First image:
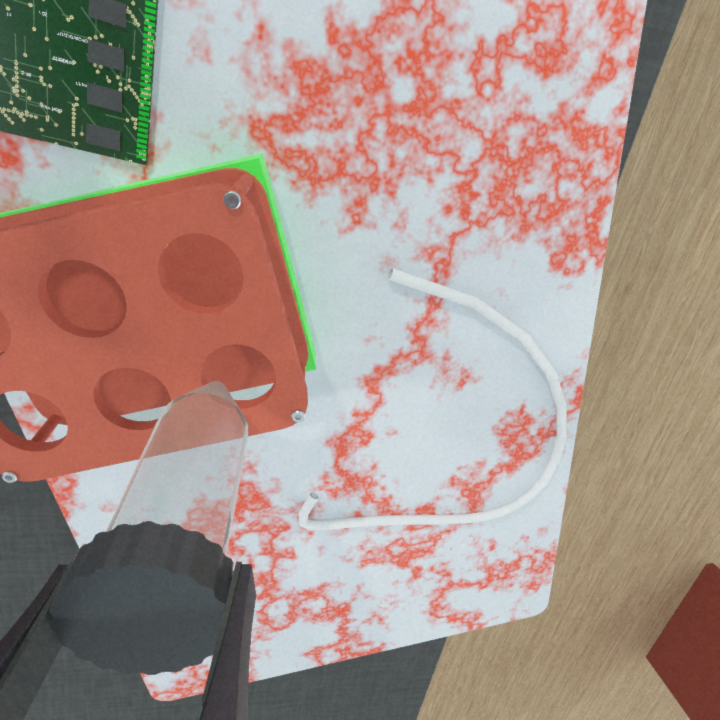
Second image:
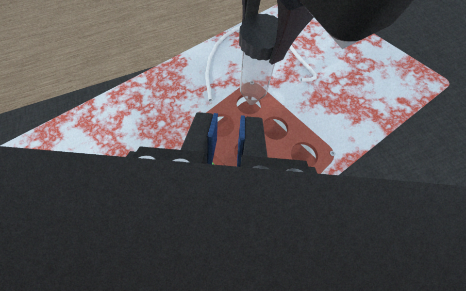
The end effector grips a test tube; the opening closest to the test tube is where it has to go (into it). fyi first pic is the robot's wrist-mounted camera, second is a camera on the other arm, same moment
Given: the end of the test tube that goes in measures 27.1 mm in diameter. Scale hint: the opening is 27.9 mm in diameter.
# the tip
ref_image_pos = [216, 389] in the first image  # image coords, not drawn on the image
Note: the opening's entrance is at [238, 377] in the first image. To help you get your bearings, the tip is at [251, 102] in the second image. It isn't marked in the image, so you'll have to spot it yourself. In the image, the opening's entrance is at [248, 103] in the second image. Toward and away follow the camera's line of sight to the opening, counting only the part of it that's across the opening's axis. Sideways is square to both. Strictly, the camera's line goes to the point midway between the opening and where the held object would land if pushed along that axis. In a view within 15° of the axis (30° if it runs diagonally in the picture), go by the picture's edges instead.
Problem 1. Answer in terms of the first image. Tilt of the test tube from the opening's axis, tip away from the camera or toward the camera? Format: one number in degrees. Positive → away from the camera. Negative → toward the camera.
0.0
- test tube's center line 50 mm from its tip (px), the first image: [185, 487]
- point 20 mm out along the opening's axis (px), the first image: [231, 406]
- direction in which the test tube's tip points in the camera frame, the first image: [-0.09, -0.48, 0.87]
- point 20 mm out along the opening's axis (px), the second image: [250, 92]
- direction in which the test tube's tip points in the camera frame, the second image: [-0.02, 0.38, 0.92]
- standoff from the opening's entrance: 11.4 mm
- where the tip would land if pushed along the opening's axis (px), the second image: [250, 108]
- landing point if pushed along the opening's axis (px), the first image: [221, 373]
